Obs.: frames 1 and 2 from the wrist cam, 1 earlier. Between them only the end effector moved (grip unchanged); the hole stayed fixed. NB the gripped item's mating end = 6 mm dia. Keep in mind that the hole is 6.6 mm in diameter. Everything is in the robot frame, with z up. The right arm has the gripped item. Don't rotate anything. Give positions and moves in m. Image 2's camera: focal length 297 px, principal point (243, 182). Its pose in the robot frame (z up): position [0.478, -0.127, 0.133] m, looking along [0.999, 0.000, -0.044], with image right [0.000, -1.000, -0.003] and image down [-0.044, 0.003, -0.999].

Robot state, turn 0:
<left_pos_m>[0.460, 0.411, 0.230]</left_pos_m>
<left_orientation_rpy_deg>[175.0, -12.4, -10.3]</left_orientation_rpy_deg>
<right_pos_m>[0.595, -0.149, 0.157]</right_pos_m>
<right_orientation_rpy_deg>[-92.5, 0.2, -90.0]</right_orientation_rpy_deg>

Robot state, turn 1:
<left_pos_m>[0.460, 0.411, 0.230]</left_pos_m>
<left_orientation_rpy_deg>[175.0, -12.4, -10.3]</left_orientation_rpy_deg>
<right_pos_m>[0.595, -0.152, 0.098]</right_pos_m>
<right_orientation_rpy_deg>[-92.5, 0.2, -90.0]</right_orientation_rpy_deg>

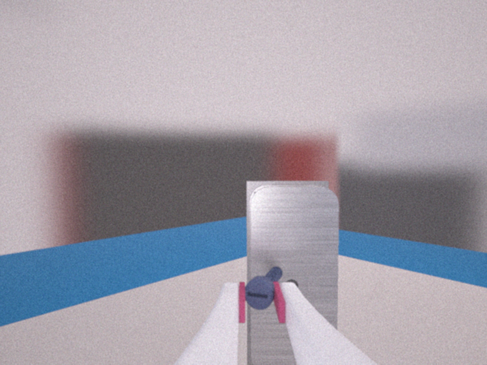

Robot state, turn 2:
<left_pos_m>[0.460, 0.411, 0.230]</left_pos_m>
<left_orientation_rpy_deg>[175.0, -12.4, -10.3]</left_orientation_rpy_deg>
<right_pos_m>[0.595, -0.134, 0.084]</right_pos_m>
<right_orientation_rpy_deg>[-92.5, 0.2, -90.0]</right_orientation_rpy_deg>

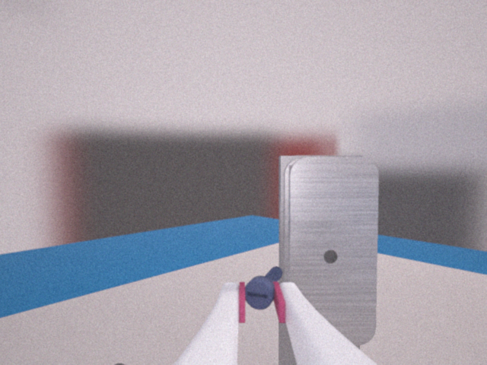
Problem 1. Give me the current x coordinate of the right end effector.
0.595 m

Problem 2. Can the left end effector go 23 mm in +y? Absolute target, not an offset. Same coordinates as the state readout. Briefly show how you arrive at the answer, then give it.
Now at [0.460, 0.411, 0.230]
Move by [0.000, 0.023, 0.000]
x: 0.460 + 0.000 = 0.460
y: 0.411 + 0.023 = 0.434
z: 0.230 + 0.000 = 0.230
So: [0.460, 0.434, 0.230]

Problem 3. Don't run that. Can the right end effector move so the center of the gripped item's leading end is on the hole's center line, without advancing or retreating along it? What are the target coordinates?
[0.595, -0.160, 0.091]

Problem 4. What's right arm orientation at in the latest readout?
[-92.5, 0.2, -90.0]
